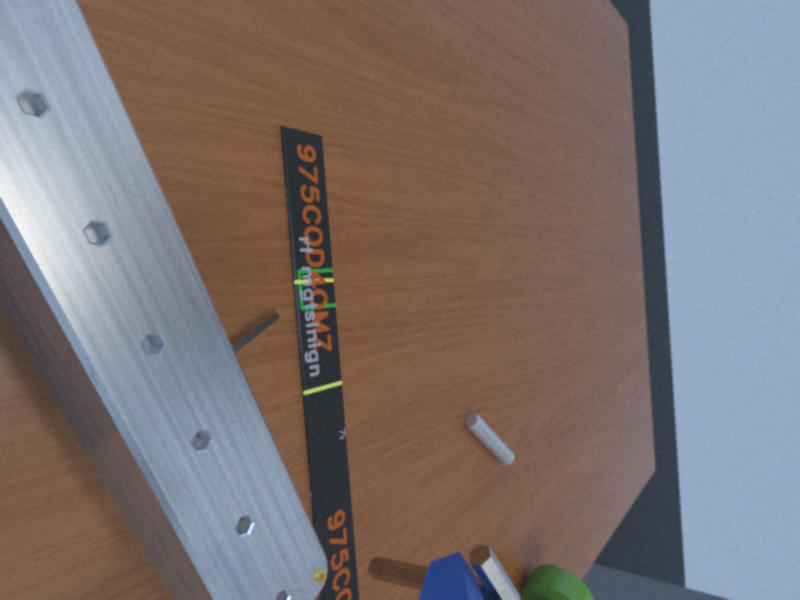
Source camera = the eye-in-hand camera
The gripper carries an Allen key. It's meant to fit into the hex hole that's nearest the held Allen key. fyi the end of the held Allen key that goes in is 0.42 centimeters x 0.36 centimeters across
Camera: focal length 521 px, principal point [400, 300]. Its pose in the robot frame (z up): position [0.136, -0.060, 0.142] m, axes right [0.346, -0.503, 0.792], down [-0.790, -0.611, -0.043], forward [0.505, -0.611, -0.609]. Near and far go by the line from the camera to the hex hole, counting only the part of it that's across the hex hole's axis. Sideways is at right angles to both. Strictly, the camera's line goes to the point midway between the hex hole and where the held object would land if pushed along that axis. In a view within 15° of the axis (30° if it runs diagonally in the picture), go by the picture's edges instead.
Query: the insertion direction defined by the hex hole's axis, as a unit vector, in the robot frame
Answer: [0.00, 0.00, -1.00]
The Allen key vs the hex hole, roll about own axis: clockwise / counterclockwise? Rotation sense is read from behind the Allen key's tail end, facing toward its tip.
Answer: Counterclockwise
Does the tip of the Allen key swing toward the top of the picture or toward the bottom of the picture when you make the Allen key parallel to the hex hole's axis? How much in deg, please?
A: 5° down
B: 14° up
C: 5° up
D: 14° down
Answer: C
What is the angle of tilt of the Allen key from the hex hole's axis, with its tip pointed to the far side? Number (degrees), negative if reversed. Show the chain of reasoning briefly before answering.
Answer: If it were straight, the Allen key would be seen about 53° from end-on
It's seen about 48° from end-on
Its tail end leans 53 - 48 = 5° to the near side, so its tip points to the far side
=> 5
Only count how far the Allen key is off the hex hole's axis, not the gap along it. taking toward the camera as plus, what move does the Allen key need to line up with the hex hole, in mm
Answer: +3.0 mm
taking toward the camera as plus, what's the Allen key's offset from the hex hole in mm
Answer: -3.0 mm
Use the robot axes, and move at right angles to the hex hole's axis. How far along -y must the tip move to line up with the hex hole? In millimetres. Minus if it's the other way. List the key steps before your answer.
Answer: Move toward the bottom of the picture ≈ 0.9 mm, along [-1.00, -0.09, 0.00]
Move to the far side ≈ -3.0 mm, along [0.09, -1.00, 0.00]
y: 0.9 × -0.09 + -3.0 × -1.0 = 2.9 mm
=> -2.9
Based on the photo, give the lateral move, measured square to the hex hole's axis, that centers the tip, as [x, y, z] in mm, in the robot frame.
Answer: [-1.2, 2.9, 0.0]
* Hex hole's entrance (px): [244, 525]
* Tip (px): [373, 567]
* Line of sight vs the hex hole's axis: 40°
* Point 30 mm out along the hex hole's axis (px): [330, 556]
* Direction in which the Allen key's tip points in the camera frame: [-0.76, 0.16, 0.63]
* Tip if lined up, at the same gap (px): [364, 569]
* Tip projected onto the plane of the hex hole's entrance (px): [254, 525]
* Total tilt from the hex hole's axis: 7°
